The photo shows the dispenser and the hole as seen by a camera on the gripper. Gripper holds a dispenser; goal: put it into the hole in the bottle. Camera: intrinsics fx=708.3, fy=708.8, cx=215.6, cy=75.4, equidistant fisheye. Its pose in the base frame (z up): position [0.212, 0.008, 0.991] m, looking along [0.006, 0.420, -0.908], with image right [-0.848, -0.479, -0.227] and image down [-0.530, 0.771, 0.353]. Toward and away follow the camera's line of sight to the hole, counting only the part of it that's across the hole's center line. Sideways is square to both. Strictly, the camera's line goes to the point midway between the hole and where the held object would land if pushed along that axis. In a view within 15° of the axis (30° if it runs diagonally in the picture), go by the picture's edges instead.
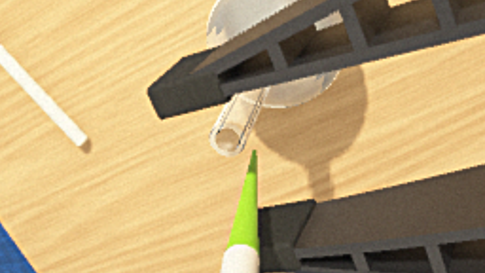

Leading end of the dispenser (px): (254, 151)
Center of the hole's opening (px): (227, 139)
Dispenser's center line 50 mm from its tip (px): (242, 251)
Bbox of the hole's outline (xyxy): [214, 128, 239, 151]
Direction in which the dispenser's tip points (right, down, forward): [0.09, -0.26, 0.96]
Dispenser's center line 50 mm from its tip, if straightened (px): (205, 272)
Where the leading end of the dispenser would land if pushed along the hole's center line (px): (256, 147)
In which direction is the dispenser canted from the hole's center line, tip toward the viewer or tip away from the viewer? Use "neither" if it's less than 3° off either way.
Away
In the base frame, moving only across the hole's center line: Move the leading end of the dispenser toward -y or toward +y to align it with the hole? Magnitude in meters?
+y, 0.002 m
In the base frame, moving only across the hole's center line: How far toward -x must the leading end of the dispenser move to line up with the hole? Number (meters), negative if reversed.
-0.007
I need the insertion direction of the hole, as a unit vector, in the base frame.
[0.00, 0.00, -1.00]
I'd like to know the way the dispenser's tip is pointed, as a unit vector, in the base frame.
[0.06, 0.16, -0.99]
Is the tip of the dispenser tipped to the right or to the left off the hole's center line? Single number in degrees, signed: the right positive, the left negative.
-5
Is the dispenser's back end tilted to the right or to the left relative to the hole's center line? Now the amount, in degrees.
Right, 5°
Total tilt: 10°
